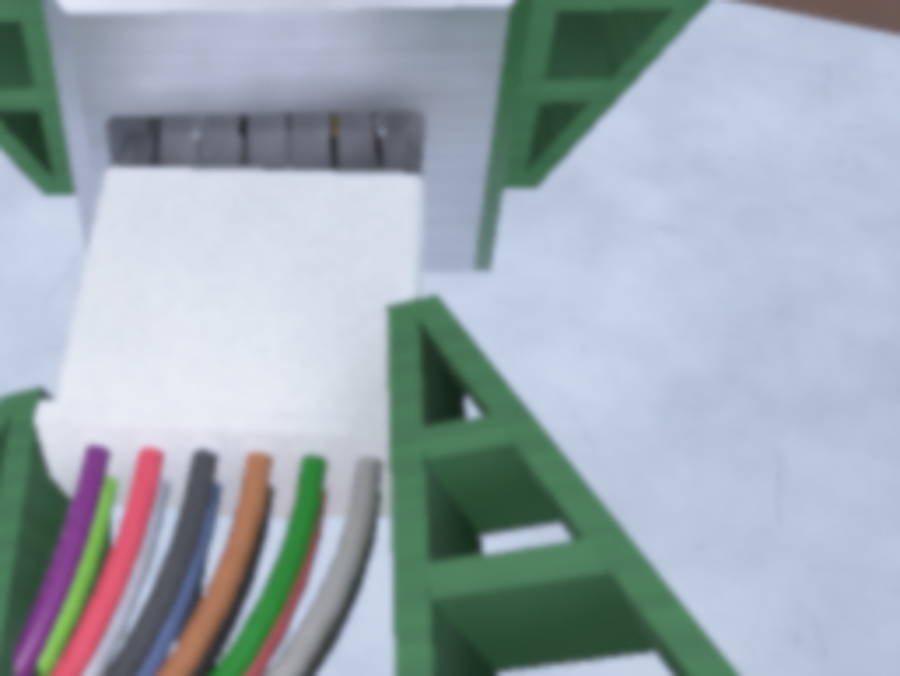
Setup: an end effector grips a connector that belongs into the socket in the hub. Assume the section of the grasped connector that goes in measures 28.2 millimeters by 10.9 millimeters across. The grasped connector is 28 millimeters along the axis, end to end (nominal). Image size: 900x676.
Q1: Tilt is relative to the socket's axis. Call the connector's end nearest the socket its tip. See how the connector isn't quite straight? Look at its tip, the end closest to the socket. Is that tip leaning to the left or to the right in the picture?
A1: Right

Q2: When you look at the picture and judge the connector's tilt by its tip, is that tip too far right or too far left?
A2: The tip is too far right.

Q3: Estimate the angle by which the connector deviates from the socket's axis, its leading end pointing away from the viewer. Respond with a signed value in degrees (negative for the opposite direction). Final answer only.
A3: -3

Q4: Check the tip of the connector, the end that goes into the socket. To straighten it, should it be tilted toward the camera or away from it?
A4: Away from it

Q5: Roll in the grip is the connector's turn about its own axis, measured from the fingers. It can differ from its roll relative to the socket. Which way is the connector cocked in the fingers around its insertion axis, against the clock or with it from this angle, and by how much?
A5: With the clock, 20°

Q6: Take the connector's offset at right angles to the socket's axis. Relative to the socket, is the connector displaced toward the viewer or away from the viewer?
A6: Away from the viewer

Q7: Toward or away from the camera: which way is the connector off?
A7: Away from the camera

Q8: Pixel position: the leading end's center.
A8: (265,212)

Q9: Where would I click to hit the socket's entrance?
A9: (266,162)

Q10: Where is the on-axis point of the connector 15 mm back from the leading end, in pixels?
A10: (249,340)

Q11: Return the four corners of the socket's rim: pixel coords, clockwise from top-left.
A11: (103,115), (427,110), (418,206), (117,210)

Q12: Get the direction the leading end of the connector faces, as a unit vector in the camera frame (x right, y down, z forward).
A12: [0.09, -0.80, 0.59]

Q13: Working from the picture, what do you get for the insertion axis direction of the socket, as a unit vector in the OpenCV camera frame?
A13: [0.01, -0.77, 0.63]

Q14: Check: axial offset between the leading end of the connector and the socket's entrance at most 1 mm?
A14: no

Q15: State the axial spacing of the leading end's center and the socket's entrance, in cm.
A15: 0.4 cm

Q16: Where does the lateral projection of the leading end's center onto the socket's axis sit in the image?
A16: (266,193)

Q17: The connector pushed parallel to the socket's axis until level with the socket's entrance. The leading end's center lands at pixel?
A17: (265,182)

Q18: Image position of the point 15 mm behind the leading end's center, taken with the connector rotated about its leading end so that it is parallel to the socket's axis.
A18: (264,335)

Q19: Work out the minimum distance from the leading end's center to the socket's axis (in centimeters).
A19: 0.2 cm

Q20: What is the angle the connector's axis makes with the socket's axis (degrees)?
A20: 5°
